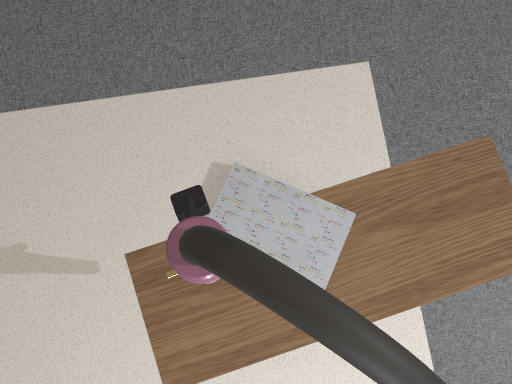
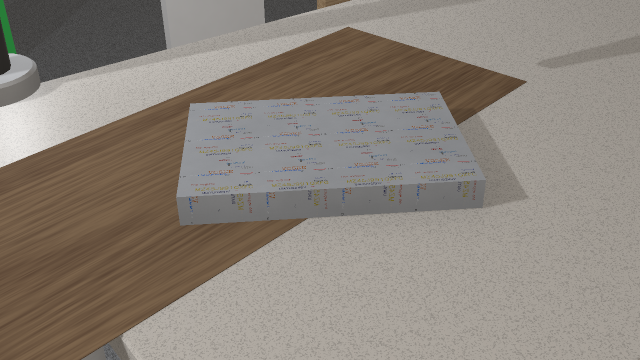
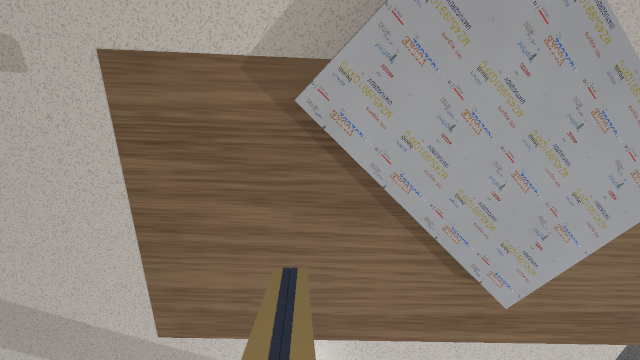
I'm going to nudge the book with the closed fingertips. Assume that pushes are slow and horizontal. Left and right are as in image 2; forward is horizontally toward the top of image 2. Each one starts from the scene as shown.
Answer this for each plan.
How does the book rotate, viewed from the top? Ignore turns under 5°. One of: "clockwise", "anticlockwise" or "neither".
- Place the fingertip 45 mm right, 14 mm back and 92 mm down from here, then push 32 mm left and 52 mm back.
clockwise
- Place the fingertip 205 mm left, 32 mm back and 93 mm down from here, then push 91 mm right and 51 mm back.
neither
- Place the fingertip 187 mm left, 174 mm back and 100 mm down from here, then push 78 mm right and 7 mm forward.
anticlockwise
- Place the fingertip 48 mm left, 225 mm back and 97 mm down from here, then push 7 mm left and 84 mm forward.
neither
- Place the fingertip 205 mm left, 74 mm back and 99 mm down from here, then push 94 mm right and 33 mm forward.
clockwise
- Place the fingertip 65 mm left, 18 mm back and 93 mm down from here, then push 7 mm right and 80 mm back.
neither
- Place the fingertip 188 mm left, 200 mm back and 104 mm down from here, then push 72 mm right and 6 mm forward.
anticlockwise
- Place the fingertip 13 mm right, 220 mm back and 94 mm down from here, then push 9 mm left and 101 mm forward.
anticlockwise
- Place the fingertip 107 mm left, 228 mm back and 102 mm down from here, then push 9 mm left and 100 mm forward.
clockwise
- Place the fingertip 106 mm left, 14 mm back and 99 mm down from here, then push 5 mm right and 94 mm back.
anticlockwise
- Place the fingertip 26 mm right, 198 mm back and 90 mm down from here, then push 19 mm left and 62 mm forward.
anticlockwise
